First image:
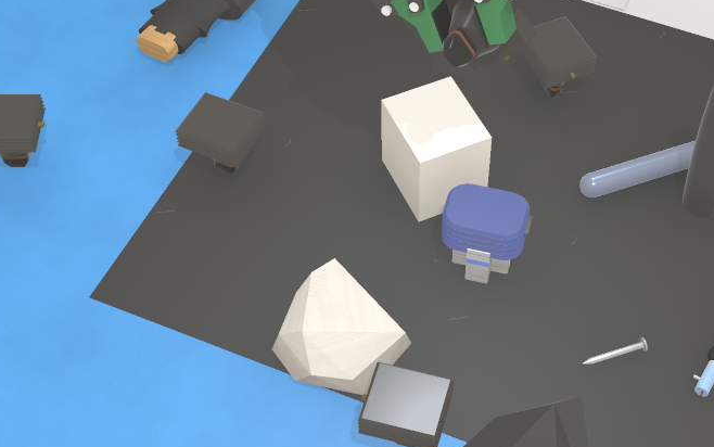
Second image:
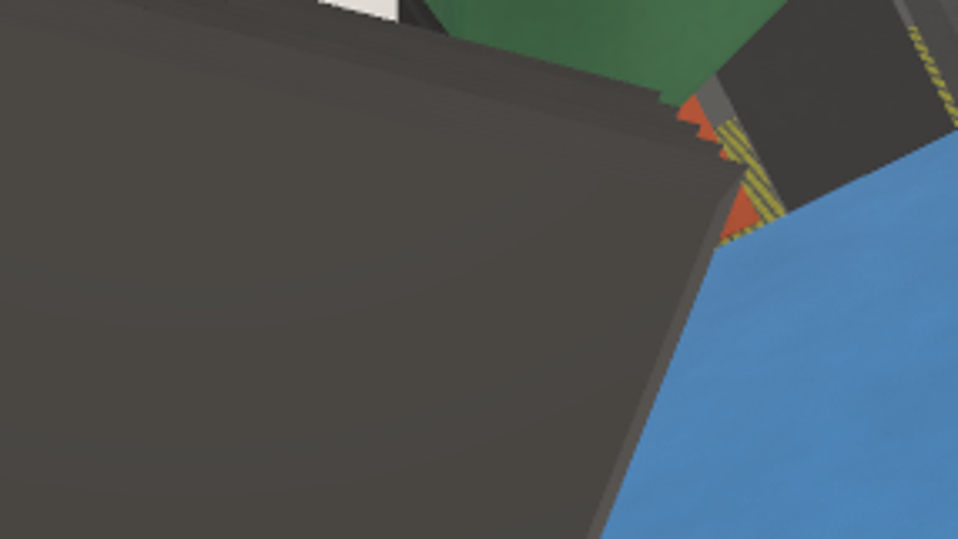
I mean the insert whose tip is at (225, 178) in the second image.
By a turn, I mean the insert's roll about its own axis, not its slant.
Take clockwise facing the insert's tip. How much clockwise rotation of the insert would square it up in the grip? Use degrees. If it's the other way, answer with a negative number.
17
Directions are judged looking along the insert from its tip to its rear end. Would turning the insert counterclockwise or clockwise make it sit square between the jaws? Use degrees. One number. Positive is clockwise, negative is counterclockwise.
17
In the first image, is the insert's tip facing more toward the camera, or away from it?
toward
